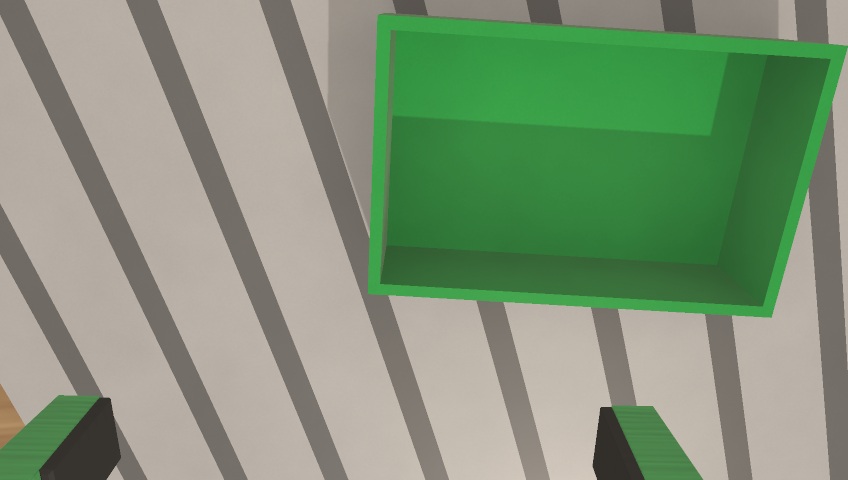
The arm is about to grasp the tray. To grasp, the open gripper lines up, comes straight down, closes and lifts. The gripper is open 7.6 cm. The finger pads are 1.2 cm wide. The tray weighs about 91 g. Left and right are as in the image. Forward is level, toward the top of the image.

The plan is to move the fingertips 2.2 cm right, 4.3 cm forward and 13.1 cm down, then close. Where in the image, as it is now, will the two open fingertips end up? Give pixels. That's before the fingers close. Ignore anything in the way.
(344, 69) and (576, 73)

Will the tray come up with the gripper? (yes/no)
yes

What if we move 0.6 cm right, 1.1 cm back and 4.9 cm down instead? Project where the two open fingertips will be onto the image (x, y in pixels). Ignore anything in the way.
(243, 336) and (563, 342)
